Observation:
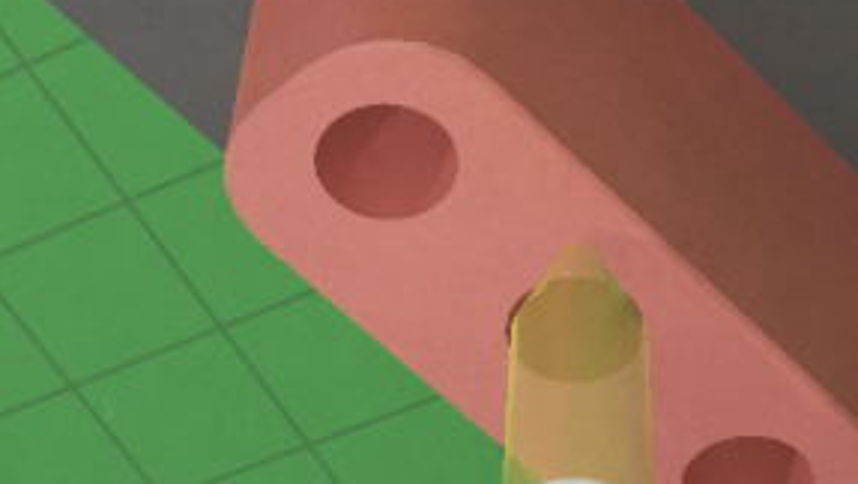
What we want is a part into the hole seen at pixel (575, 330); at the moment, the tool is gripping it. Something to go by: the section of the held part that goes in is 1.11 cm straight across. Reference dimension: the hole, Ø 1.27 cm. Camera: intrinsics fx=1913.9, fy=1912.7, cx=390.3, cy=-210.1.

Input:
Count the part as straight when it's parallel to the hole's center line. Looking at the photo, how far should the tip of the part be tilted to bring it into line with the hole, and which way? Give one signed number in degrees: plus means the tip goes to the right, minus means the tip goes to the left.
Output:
-3°
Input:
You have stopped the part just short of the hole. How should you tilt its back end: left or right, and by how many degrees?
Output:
Right, 3°
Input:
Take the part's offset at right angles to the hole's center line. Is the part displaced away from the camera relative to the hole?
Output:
No
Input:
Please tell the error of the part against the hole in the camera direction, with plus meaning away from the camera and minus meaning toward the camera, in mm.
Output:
-12 mm
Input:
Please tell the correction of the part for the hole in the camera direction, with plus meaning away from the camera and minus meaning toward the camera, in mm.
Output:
+12 mm
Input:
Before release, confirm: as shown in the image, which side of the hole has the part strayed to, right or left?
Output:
Right
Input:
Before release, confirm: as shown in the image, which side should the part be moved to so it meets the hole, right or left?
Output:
Left
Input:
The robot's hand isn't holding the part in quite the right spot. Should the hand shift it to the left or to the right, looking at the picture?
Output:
It should shift it to the left.
